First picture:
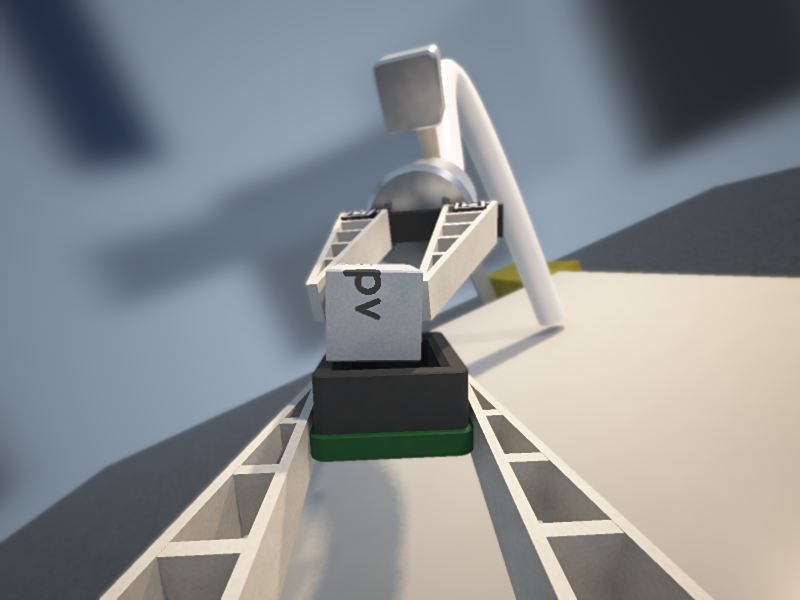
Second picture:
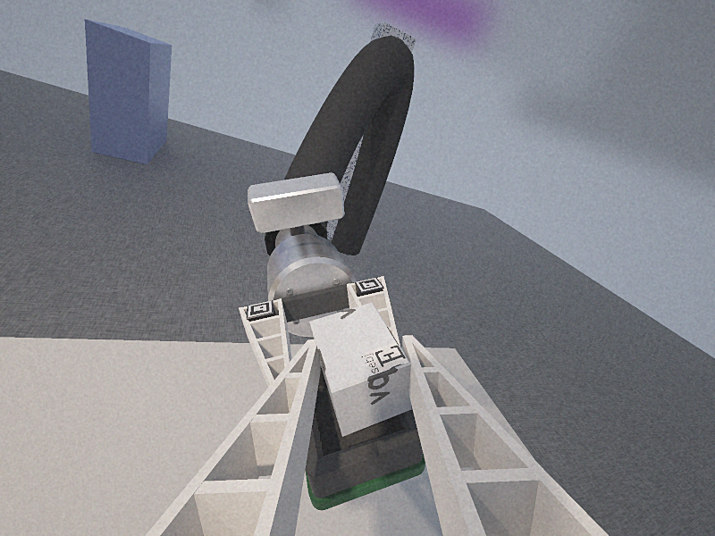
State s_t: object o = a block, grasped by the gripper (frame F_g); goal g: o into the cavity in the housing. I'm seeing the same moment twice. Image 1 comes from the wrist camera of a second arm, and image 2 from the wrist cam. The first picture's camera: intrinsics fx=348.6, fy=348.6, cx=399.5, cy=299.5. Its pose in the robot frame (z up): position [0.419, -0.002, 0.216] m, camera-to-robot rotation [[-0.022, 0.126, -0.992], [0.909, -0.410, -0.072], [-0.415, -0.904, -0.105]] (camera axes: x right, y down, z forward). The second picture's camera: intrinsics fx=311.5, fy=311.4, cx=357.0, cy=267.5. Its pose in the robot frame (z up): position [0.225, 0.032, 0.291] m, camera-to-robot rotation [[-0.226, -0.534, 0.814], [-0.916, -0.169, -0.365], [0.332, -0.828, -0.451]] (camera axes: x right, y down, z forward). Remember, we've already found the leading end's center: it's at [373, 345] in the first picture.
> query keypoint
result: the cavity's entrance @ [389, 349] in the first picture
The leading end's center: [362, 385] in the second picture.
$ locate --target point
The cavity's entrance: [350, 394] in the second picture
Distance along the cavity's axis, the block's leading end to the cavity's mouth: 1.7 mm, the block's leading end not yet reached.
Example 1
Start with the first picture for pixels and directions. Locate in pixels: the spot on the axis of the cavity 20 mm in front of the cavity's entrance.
[388, 291]

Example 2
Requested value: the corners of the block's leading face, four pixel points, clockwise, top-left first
[339, 333], [406, 333], [418, 361], [328, 361]

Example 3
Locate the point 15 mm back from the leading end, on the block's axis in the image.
[374, 302]

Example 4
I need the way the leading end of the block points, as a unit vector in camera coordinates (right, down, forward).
[-0.02, 0.99, 0.15]

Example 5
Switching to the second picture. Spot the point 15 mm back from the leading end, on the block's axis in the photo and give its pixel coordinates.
[358, 361]

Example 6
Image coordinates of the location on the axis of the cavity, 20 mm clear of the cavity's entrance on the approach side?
[346, 361]

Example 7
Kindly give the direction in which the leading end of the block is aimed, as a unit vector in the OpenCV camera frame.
[0.10, 0.83, 0.55]

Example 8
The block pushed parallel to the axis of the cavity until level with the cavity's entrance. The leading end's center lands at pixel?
[362, 387]

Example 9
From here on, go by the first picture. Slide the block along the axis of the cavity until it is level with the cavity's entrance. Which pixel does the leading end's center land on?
[373, 350]

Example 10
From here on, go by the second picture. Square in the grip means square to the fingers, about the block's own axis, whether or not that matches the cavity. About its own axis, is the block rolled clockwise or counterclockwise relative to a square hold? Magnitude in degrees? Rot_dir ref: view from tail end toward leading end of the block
18° counterclockwise

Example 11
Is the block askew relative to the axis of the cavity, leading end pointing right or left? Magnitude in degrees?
3° right

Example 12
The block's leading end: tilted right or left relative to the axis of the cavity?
right

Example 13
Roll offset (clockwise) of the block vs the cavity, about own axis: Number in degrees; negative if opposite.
-2

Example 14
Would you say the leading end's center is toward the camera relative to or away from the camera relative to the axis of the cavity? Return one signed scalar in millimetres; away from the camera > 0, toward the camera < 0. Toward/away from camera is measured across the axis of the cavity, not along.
2.2

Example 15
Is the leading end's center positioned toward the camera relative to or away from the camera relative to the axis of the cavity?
away

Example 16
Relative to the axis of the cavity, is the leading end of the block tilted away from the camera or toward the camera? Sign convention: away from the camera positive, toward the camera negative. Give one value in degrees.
-1
